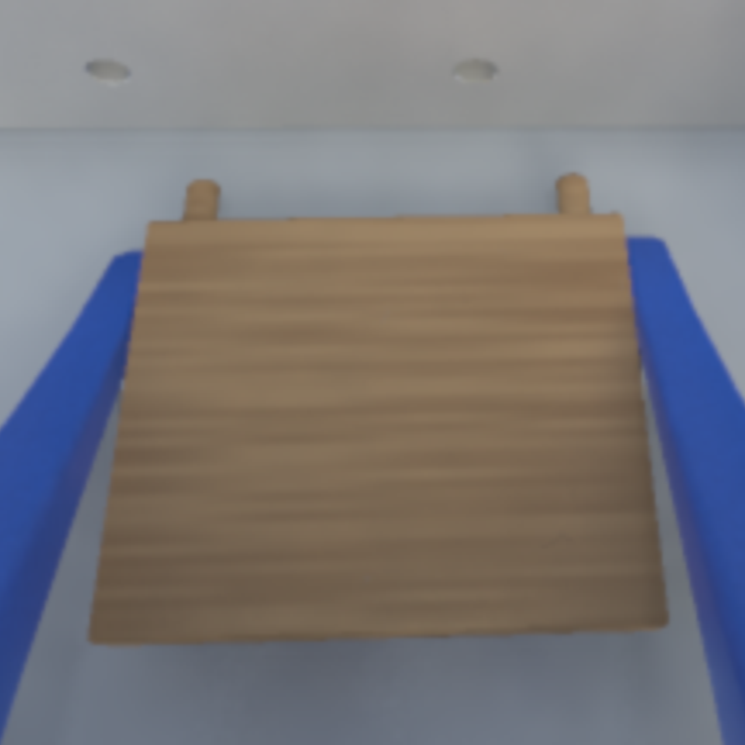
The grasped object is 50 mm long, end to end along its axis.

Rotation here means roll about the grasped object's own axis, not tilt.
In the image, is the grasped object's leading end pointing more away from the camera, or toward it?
away
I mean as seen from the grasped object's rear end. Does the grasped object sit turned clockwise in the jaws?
yes
